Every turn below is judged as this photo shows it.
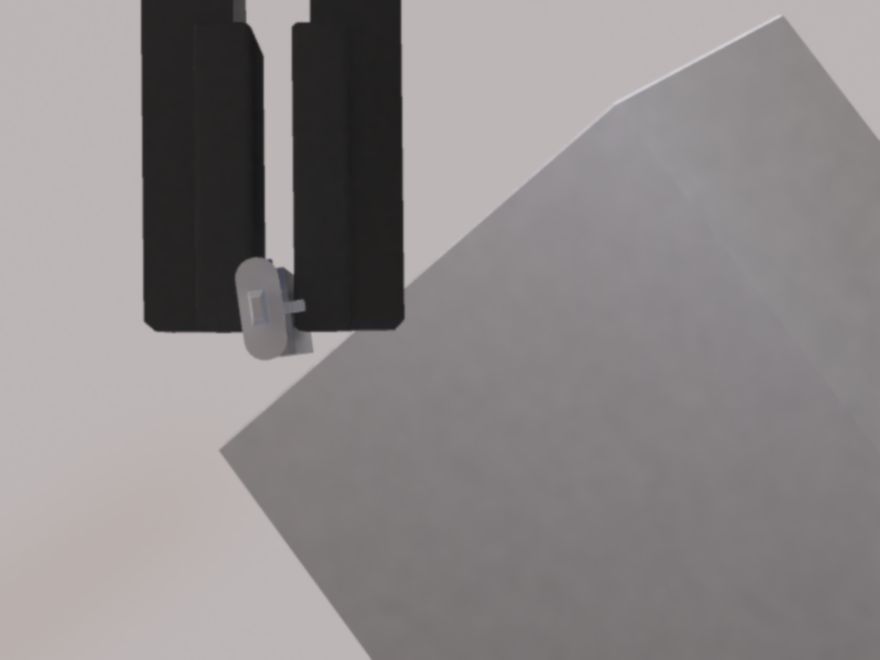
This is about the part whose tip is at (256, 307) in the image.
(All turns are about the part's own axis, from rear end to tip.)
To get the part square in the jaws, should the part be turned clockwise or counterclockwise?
clockwise
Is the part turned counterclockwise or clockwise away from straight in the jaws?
counterclockwise
